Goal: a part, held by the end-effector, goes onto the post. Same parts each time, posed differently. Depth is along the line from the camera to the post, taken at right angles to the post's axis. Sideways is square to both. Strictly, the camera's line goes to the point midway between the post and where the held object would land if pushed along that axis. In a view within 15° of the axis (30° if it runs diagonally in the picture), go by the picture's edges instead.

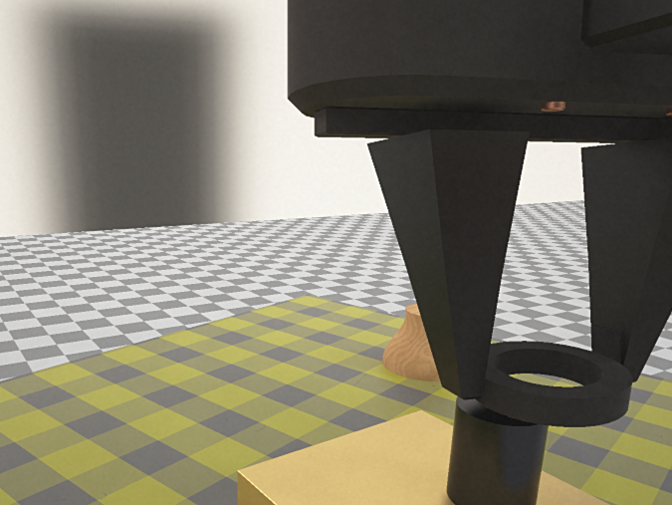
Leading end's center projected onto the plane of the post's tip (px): [540, 412]
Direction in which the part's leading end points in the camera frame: [0.02, 0.96, 0.29]

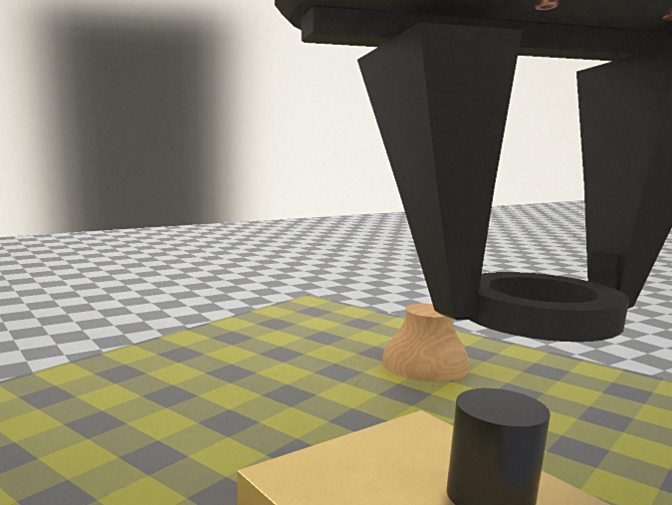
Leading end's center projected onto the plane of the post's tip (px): [524, 408]
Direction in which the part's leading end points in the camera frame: [-0.02, 0.96, 0.28]

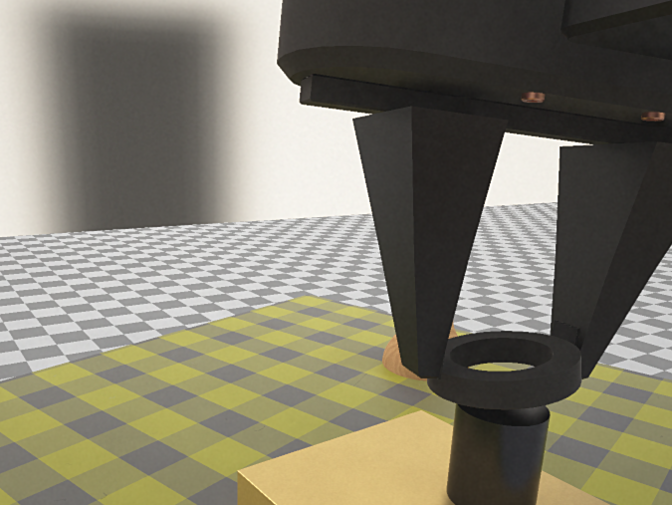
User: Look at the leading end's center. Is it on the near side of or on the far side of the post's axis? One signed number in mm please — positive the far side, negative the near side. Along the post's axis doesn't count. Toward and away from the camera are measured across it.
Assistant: +1.5
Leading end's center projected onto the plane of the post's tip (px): [498, 403]
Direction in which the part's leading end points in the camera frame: [0.13, 0.96, 0.25]

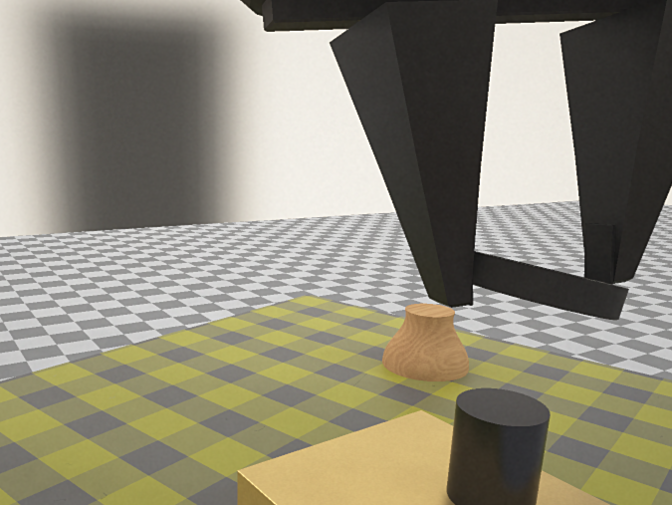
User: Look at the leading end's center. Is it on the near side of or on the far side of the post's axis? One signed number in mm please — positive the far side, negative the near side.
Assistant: -5.2
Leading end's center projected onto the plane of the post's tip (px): [515, 415]
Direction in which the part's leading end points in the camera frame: [-0.23, 0.96, 0.17]

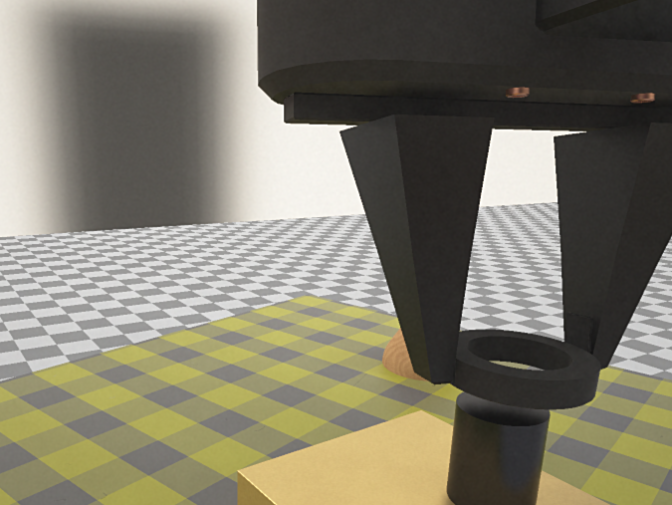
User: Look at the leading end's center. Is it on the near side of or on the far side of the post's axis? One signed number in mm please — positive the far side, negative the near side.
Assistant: -0.2
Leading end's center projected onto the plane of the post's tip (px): [510, 407]
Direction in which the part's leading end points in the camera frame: [-0.04, 0.96, 0.27]

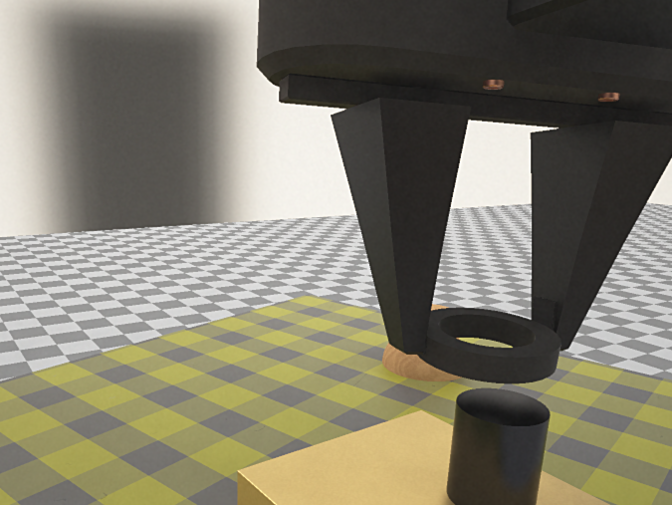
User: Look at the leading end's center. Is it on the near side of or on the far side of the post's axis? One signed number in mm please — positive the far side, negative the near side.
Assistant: +11.1
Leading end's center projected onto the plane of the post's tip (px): [478, 387]
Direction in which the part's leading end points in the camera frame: [-0.04, 0.94, 0.32]

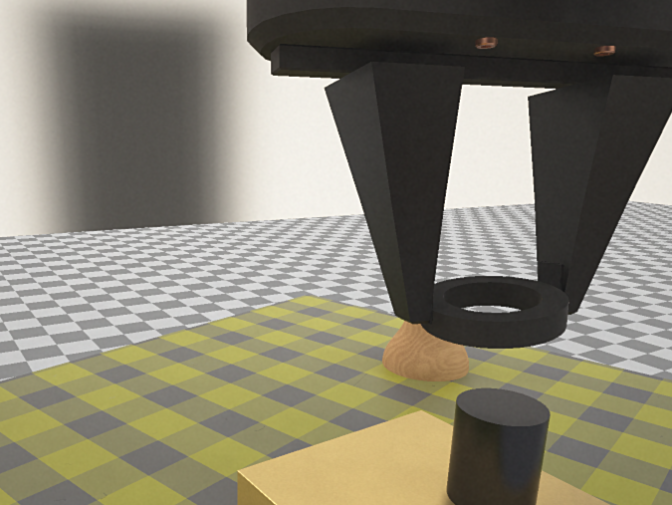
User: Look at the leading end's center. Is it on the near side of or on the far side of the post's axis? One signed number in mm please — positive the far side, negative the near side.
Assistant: +12.7
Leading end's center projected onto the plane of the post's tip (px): [482, 386]
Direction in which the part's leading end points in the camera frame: [0.08, 0.94, 0.34]
